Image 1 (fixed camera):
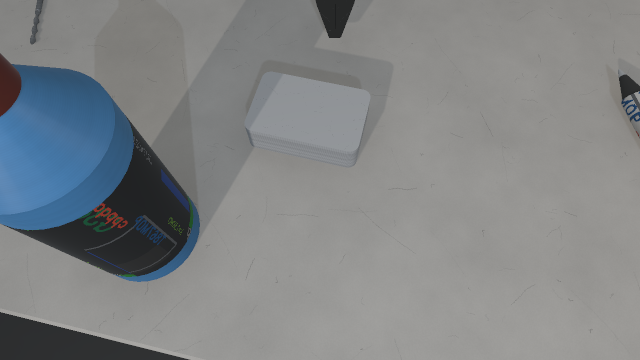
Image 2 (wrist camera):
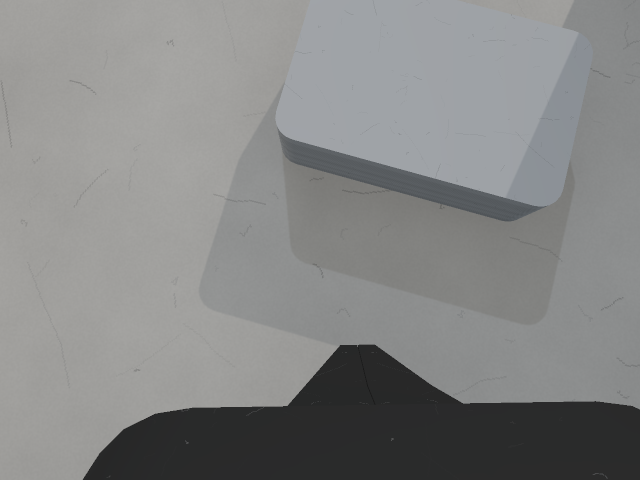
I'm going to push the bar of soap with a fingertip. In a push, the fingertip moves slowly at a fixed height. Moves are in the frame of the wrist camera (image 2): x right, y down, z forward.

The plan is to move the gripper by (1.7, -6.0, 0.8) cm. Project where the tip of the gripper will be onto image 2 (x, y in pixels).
(415, 144)

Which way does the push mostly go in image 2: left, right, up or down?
up

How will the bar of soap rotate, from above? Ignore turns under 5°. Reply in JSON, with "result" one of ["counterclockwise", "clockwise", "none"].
{"result": "none"}
